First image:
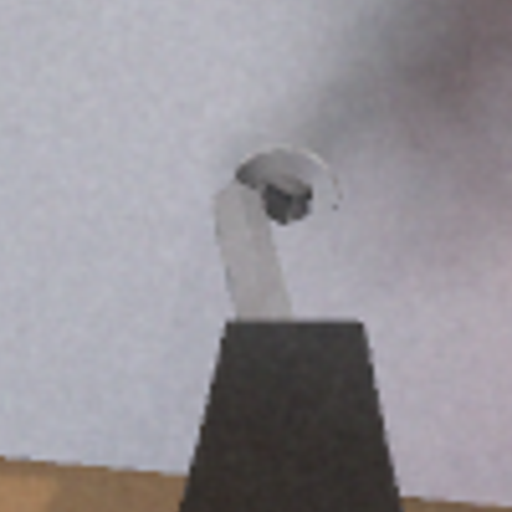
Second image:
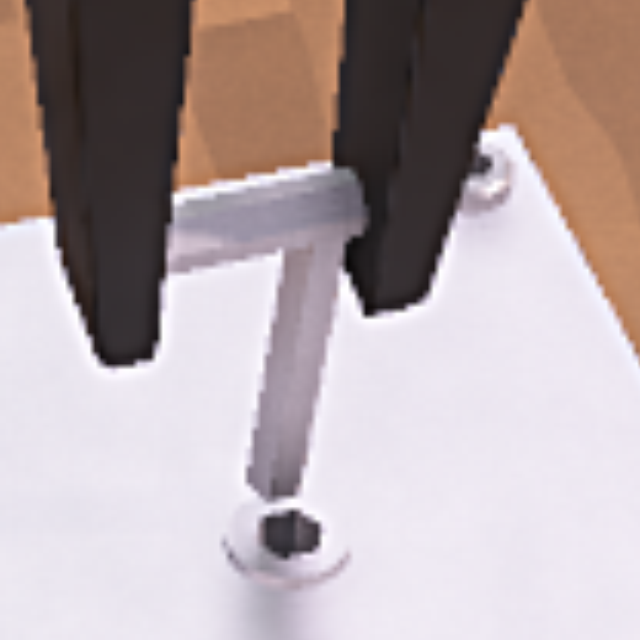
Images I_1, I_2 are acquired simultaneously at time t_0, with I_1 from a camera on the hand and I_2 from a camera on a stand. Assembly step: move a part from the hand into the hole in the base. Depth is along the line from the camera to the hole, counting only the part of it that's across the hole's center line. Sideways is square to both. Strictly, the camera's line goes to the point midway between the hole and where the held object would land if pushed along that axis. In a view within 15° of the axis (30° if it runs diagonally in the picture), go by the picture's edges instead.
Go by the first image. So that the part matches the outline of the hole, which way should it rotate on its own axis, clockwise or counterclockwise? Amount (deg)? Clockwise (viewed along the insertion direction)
0°
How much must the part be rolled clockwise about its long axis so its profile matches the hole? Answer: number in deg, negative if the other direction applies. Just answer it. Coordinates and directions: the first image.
0
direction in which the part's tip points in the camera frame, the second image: [-0.10, 0.45, 0.89]
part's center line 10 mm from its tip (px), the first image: (252, 267)
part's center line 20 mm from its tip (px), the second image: (302, 320)
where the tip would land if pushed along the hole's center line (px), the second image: (274, 499)
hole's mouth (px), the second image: (289, 533)
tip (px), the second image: (274, 477)
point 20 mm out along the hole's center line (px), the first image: (236, 322)
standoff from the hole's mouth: 2 mm
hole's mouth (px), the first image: (284, 198)
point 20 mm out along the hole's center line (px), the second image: (295, 306)
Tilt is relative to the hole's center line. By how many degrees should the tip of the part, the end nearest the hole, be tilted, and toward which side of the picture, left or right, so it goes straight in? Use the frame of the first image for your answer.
17° to the right
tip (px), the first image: (236, 204)
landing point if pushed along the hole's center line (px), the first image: (240, 193)
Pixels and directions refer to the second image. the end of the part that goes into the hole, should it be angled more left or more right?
right
